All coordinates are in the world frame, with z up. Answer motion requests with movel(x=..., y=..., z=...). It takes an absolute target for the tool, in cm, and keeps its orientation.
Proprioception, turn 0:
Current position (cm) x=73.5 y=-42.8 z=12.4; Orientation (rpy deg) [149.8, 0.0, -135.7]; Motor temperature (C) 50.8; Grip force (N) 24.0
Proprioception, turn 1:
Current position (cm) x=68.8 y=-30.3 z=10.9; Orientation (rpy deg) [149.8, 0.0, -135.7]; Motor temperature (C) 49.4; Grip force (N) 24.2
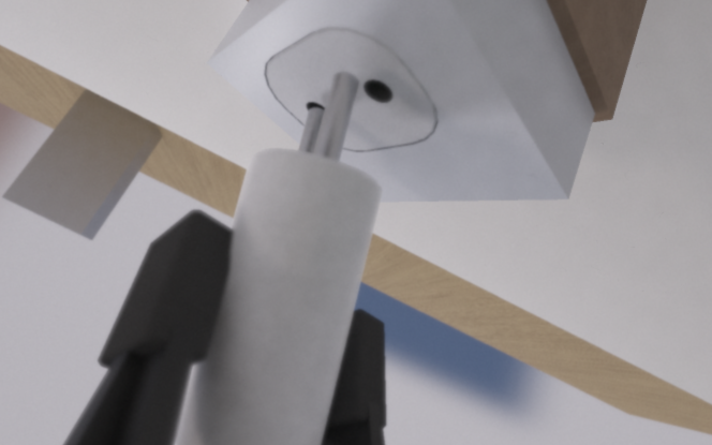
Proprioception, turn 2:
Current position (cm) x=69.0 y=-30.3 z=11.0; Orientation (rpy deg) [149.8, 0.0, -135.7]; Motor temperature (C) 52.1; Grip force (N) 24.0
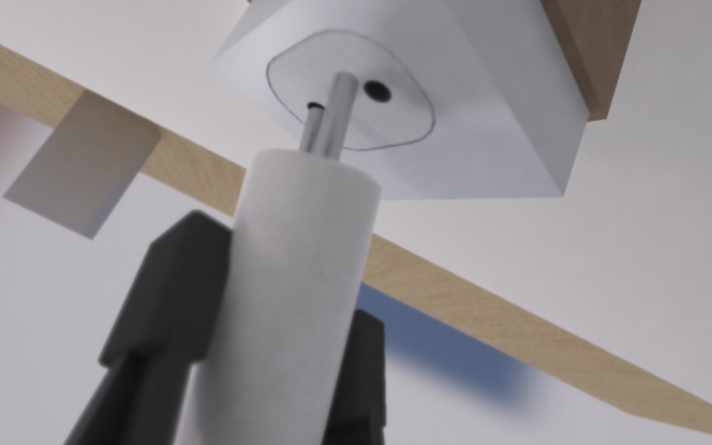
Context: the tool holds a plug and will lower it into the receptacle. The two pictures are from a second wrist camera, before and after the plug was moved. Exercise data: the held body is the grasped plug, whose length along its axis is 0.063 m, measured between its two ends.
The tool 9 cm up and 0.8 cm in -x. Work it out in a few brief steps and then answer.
Now at x=69.0 y=-30.3 z=11.0
Move by x=-0.8 y=0.0 z=9.0
x: 69.0 - 0.8 = 68.2
y: -30.3 + 0.0 = -30.3
z: 11.0 + 9.0 = 20.0
Answer: movel(x=68.2, y=-30.3, z=20.0)
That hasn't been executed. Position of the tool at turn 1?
x=68.8 y=-30.3 z=10.9
